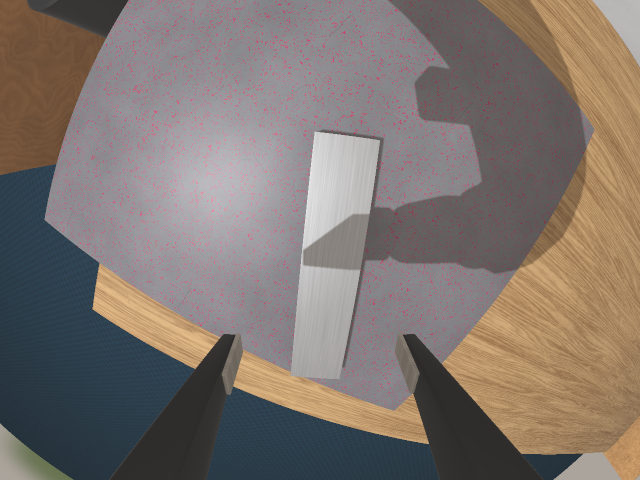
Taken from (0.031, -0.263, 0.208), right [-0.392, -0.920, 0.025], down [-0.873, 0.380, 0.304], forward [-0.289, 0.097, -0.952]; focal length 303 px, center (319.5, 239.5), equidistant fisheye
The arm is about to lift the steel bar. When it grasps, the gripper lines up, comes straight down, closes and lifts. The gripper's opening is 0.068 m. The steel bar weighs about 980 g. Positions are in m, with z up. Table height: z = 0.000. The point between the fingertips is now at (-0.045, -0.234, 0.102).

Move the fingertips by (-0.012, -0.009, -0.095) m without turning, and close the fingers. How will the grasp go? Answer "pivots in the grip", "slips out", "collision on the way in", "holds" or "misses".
holds

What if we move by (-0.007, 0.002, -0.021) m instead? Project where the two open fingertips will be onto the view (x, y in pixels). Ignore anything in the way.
(253, 329) and (385, 329)

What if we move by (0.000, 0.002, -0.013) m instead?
(244, 327) and (386, 327)

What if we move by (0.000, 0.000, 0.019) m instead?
(232, 372) and (407, 371)

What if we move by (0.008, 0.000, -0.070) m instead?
(258, 266) and (365, 267)

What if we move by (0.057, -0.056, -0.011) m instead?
(306, 164) and (468, 172)

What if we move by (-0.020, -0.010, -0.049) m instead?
(289, 313) and (400, 312)

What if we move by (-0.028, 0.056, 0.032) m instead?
(165, 449) and (307, 465)

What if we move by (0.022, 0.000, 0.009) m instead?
(210, 314) and (386, 316)
